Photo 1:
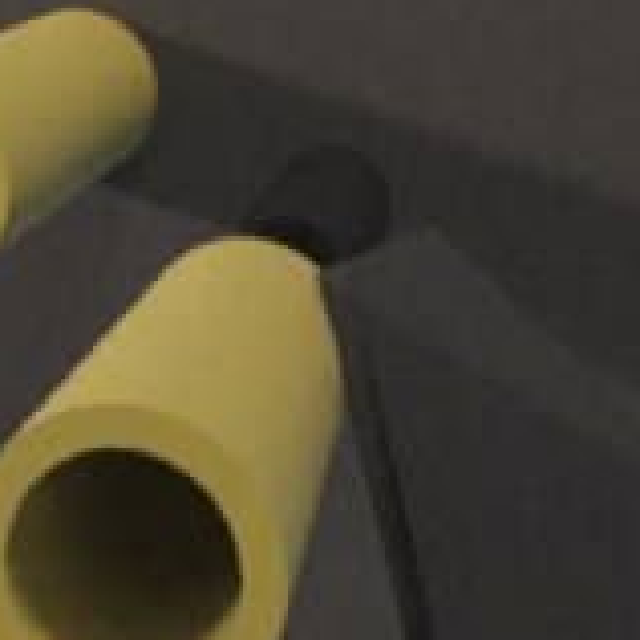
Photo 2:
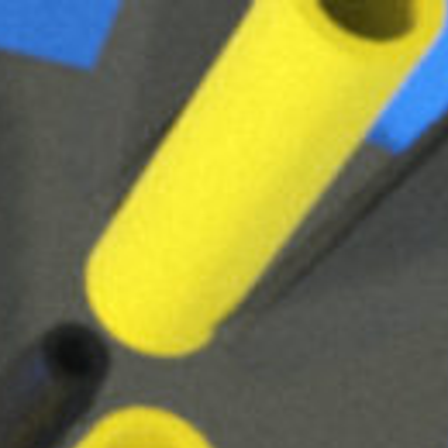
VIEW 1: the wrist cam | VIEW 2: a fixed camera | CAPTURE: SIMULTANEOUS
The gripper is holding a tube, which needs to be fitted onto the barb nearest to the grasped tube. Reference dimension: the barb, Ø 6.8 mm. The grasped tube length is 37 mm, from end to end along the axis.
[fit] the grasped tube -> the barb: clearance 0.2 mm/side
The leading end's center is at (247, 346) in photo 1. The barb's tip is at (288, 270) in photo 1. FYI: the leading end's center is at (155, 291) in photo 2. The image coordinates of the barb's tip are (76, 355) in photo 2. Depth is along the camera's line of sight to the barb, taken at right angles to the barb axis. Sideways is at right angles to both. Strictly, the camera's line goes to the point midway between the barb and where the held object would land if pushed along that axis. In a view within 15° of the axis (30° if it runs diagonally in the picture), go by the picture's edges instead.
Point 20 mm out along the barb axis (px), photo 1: (228, 363)
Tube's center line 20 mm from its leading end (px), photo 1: (192, 444)
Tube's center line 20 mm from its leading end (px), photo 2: (262, 137)
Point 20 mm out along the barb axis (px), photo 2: (188, 223)
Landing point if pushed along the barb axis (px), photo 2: (95, 359)
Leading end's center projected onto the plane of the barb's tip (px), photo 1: (278, 297)
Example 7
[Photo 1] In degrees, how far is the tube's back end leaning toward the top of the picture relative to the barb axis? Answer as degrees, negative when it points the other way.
3
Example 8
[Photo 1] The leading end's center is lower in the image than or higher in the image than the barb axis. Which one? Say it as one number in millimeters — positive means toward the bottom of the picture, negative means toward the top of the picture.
1.4
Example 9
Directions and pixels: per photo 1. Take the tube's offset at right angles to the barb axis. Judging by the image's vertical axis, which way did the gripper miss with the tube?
Down
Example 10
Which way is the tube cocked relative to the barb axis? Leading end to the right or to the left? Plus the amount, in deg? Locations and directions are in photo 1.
Left, 2°
